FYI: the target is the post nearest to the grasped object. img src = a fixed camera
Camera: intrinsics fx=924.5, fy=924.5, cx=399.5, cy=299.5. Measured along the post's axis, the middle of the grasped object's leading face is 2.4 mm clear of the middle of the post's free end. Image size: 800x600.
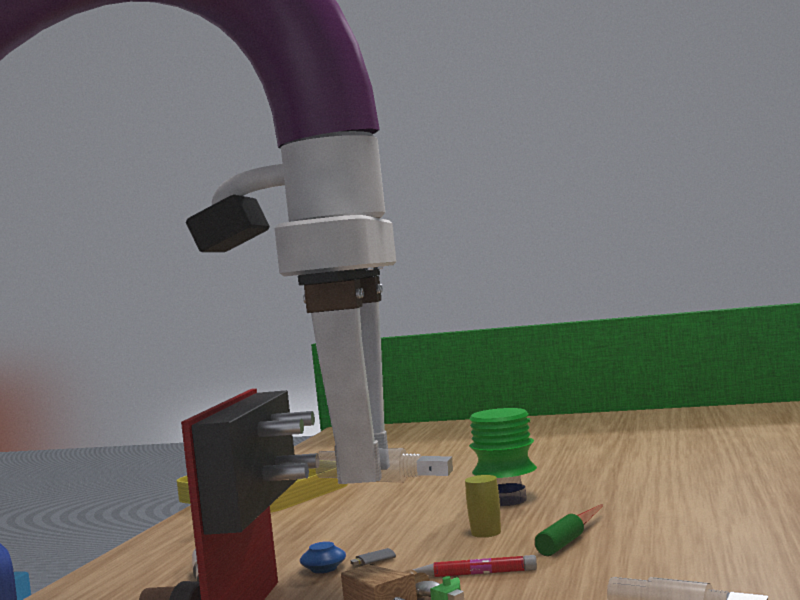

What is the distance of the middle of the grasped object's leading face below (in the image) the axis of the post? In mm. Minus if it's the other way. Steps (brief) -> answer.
Leading end at (319, 464), post at (317, 460)
Gap along the axis ≈ 2.4 mm
Pushed straight on, it lands at (316, 464)
Its miss has a component of 3.9 px down in the image
Scale that way ≈ 1.57 px/mm
Offset = 3.9 / 1.57 = 2.5 mm
Final answer: 2.5
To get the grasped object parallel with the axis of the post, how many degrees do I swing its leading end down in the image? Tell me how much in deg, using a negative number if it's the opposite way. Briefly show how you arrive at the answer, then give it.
Leading end at (319, 464)
50 mm back along its center line: (394, 465)
If it were straight, that would be at (396, 458)
The difference has a component of 6.2 px down in the image
At about 1.6 px/mm, that's 6.2 / 1.6 = 3.9 mm
Its tail end leans asin(3.9 / 50) = 4° that way, so its leading end points up in the image
Final answer: 4
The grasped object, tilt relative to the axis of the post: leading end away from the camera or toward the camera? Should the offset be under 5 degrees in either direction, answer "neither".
Away
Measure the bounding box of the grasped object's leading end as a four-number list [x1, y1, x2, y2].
[315, 450, 324, 477]
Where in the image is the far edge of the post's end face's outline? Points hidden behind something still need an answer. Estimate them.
(319, 460)
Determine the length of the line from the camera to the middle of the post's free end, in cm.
61.2 cm
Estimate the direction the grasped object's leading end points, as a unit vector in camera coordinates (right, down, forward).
[-0.96, 0.04, 0.27]
